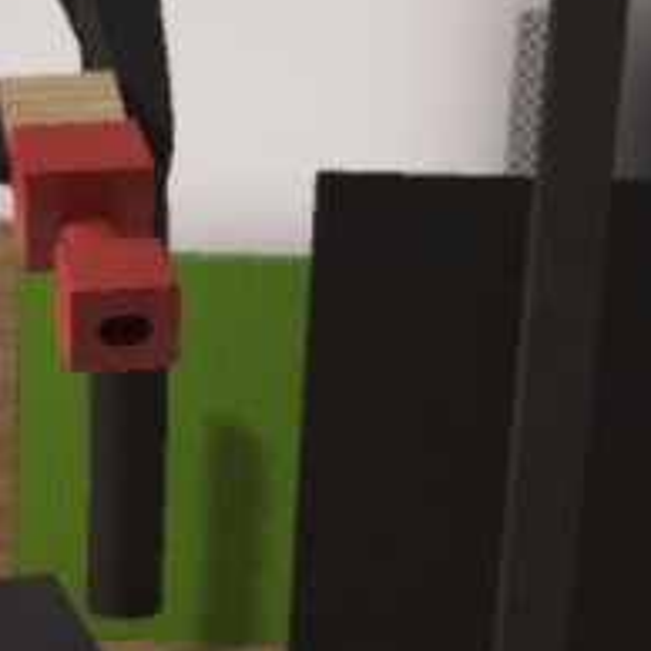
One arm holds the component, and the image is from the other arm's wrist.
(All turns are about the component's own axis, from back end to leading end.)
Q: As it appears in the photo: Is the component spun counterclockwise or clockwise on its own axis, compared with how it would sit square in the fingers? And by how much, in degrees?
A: counterclockwise, 4 degrees
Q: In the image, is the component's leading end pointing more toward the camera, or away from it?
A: toward
